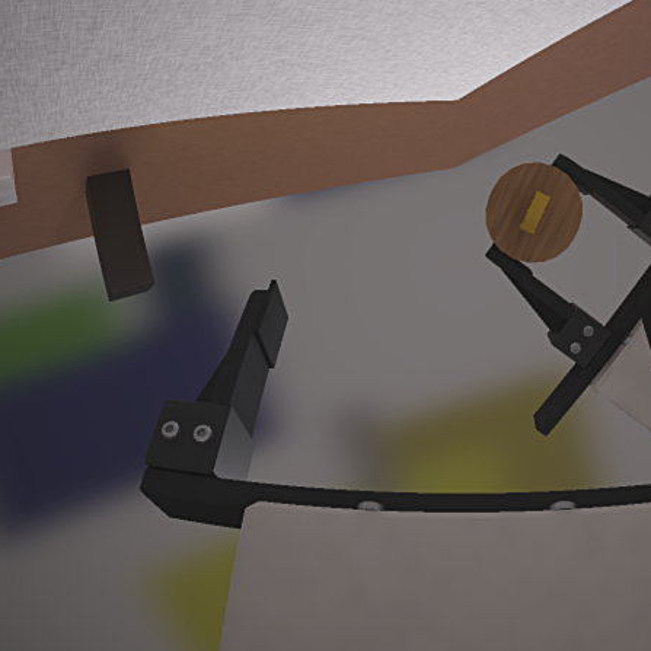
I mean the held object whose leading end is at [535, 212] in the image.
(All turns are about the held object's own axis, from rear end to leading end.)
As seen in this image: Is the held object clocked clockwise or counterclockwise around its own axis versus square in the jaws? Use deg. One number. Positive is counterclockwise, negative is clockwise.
12

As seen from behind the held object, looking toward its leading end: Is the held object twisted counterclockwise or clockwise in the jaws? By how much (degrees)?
12 deg clockwise

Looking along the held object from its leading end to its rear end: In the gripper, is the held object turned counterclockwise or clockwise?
Counterclockwise

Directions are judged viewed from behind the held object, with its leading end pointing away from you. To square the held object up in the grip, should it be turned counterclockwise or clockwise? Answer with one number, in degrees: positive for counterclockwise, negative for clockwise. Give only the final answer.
12
